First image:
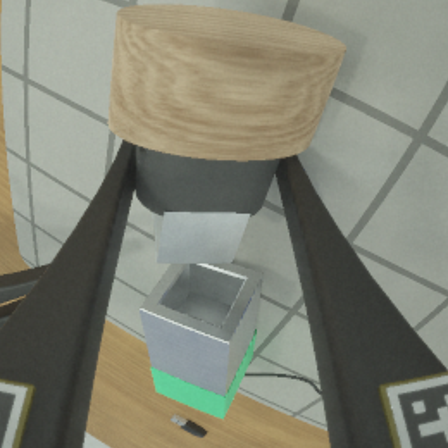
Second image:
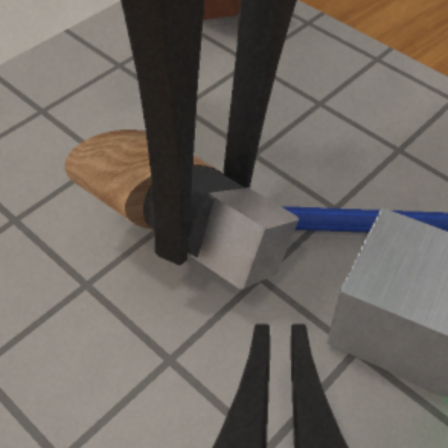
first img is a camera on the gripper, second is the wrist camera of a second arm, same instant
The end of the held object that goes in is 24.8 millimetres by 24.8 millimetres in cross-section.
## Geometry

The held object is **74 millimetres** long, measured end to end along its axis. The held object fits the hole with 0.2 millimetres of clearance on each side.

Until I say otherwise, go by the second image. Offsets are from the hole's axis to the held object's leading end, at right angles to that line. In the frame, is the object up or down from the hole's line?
It's down from the line in the frame.

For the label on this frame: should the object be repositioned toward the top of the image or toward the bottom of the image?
Top

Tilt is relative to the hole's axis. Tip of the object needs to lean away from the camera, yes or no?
Yes

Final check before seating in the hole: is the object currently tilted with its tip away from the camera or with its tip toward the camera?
It is tilted with its tip 7° toward the camera.

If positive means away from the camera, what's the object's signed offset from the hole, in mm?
-4 mm

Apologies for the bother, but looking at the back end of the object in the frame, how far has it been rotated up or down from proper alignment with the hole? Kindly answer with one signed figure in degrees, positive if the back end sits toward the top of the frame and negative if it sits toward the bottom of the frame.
+9°

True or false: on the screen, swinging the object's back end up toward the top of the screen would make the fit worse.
True

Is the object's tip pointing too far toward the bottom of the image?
Yes
